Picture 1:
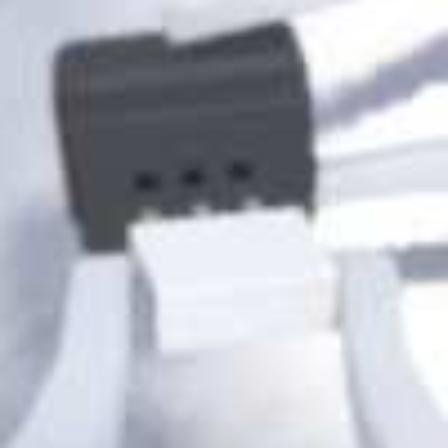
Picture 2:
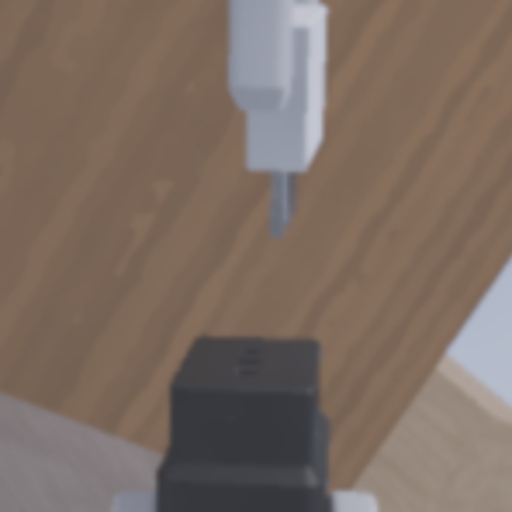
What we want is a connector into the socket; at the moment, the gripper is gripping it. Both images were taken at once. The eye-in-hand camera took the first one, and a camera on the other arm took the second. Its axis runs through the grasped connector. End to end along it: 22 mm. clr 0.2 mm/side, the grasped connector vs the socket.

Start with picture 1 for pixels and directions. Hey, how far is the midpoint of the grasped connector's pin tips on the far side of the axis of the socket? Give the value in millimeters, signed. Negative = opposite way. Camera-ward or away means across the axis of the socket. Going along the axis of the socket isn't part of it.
-3.4

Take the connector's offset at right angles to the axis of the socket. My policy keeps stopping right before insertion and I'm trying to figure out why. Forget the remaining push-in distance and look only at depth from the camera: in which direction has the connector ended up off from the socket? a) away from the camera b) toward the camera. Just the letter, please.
b

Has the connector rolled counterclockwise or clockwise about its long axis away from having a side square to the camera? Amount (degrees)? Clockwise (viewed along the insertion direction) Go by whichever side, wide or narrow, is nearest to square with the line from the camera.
22.6° clockwise

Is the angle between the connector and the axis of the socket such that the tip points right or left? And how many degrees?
7.8° left

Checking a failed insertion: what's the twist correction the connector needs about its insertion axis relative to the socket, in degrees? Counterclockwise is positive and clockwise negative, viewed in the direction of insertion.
4.5°

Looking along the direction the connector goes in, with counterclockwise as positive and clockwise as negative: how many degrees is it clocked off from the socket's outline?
-4.5°
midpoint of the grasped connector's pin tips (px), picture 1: (199, 212)
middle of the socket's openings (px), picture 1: (193, 179)
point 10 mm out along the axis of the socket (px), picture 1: (199, 219)
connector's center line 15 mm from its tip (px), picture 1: (232, 278)
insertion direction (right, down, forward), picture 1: [-0.09, -0.47, 0.88]
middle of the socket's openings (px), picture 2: (250, 359)
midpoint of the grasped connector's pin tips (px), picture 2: (284, 223)
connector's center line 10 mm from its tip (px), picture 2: (286, 131)
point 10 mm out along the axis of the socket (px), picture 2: (252, 273)
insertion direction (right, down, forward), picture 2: [-0.02, 0.94, 0.35]
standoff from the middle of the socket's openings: 15.6 mm
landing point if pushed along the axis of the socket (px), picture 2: (280, 360)
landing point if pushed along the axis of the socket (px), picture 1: (189, 150)
